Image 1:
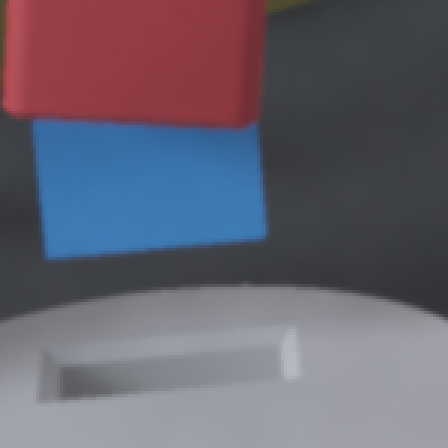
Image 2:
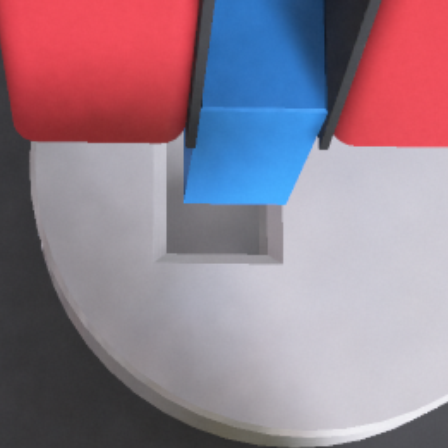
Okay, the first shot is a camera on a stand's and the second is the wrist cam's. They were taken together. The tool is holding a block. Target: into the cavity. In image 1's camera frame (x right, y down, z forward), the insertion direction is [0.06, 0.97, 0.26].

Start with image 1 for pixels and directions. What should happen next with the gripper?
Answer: It's lined up and straight, so slide it straight in.
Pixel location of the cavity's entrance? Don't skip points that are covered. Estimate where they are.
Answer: (169, 362)
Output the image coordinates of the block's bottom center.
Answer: (157, 232)
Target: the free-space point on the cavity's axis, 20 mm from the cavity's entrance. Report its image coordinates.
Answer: (147, 136)
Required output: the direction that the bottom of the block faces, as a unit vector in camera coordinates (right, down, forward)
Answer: [0.06, 0.97, 0.25]
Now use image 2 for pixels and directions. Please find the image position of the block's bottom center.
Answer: (234, 108)
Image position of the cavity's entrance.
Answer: (217, 158)
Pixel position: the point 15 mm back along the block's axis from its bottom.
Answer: (254, 26)
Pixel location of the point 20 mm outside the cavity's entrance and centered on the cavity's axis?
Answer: (239, 67)
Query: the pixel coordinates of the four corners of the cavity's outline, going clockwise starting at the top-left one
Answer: (167, 68), (267, 69), (269, 250), (166, 249)
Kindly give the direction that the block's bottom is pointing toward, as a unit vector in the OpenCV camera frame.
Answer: [-0.02, 0.14, 0.99]
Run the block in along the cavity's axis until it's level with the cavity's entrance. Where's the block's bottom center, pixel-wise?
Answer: (221, 157)
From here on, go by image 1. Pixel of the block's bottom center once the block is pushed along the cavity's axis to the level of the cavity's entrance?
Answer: (170, 364)
